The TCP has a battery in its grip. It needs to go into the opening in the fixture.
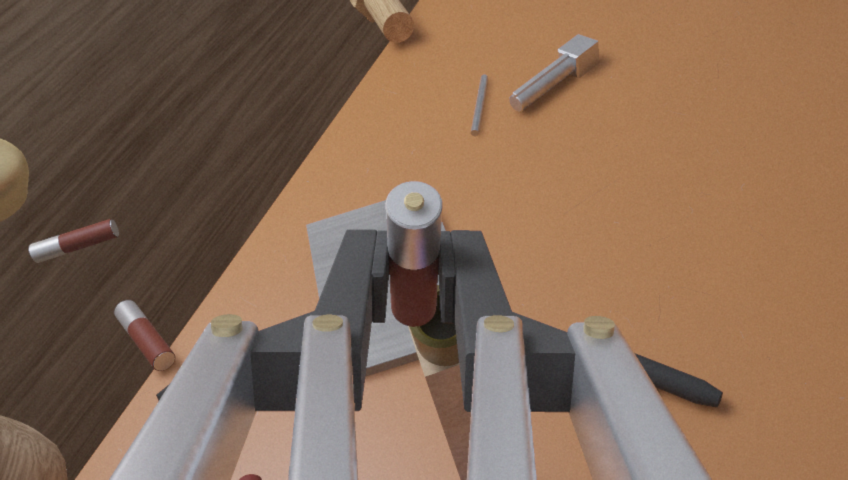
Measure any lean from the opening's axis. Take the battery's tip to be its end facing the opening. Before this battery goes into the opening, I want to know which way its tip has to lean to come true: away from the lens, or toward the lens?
Away from the lens
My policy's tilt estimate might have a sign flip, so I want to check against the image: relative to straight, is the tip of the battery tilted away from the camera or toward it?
The tip is tilted toward the camera.
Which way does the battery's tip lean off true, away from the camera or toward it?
Toward
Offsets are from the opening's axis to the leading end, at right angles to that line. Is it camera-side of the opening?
No.
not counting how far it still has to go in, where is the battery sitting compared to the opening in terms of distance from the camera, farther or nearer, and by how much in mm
farther, 1.5 mm
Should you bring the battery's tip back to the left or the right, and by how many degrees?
The right, 7°
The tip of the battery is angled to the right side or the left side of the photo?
It is angled to the left side.
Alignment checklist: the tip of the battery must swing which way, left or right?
right
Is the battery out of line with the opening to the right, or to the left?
left
